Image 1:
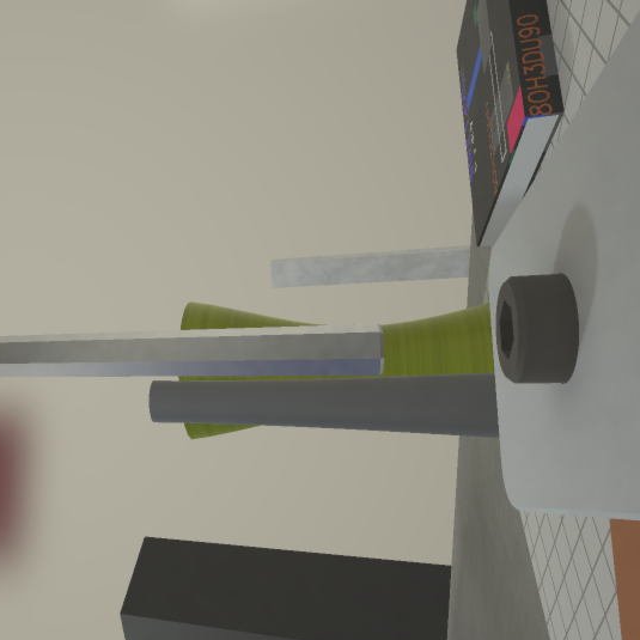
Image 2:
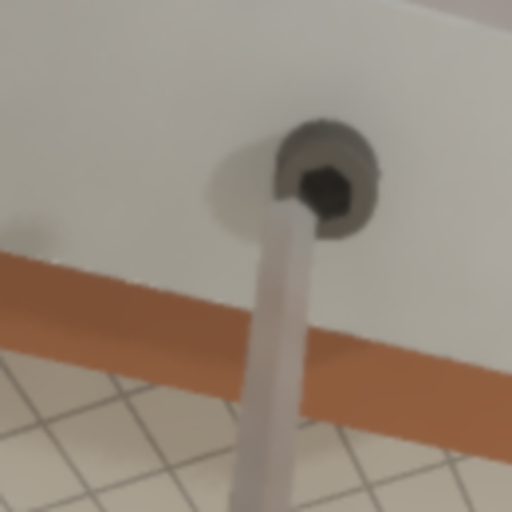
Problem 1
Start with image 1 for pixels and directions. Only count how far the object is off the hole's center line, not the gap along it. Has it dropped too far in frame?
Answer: Yes
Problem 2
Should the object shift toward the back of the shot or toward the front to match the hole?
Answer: Toward the back
